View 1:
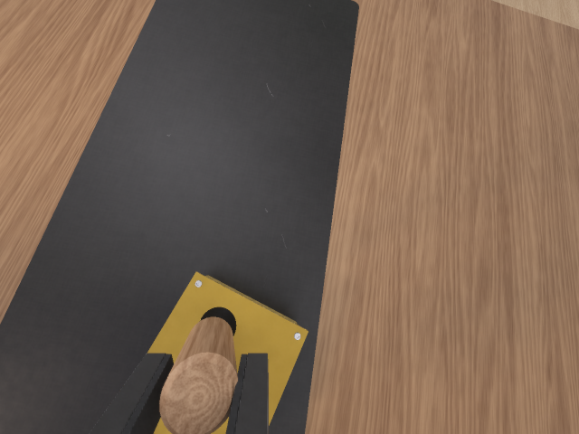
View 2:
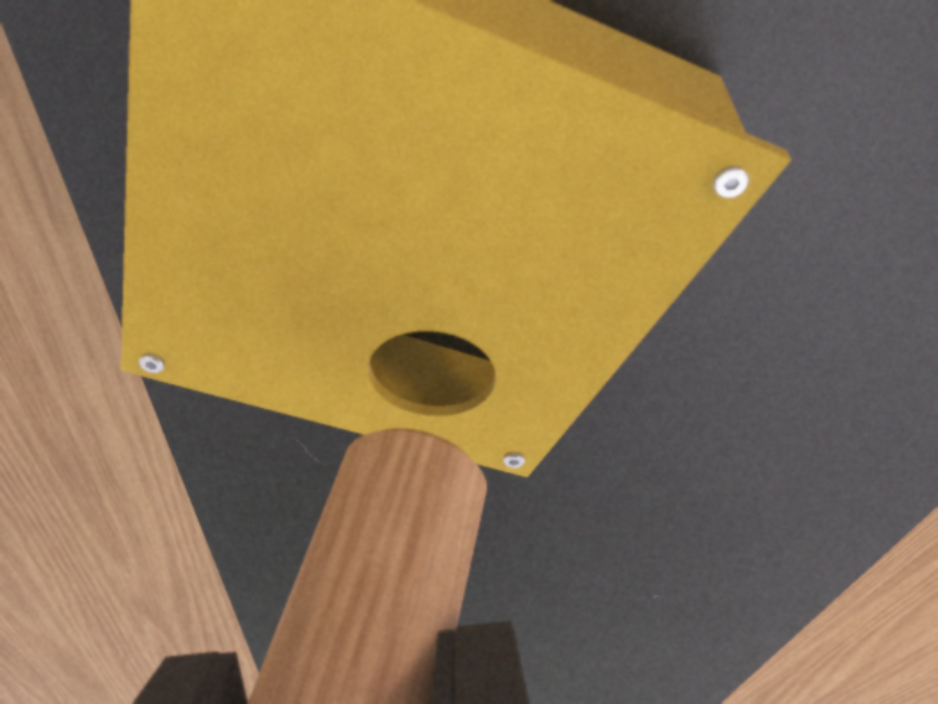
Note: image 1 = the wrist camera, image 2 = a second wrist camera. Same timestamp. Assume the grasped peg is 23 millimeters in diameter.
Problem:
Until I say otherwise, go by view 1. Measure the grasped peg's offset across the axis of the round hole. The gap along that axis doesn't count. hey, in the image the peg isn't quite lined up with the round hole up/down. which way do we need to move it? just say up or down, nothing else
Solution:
up

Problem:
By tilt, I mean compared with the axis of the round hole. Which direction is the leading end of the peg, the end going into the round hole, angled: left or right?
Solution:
left

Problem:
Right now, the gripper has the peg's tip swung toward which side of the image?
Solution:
Left

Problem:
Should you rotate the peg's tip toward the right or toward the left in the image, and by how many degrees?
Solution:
Toward the right, 9.0°
